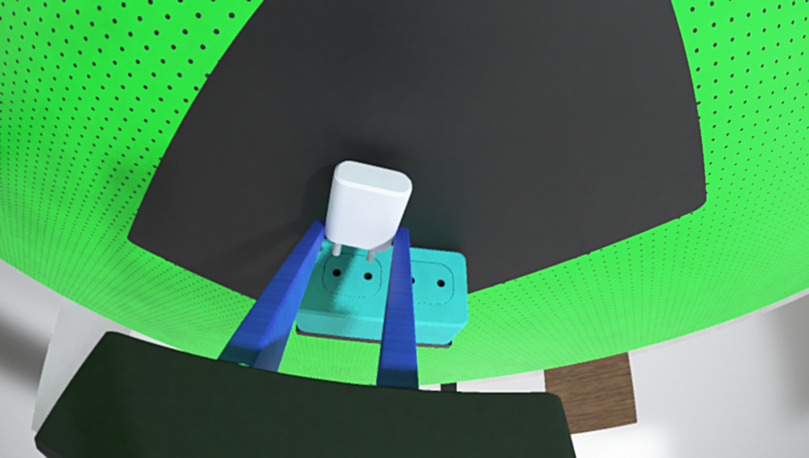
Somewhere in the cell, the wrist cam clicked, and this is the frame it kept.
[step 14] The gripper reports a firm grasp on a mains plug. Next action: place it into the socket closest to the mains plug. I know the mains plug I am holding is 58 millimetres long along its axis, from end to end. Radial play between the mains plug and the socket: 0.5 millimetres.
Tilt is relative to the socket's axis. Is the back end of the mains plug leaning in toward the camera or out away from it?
away

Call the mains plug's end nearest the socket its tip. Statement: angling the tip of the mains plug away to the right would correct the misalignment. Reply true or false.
true

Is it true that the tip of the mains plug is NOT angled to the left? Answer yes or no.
no

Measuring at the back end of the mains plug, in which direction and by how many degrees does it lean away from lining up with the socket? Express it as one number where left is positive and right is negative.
-7°
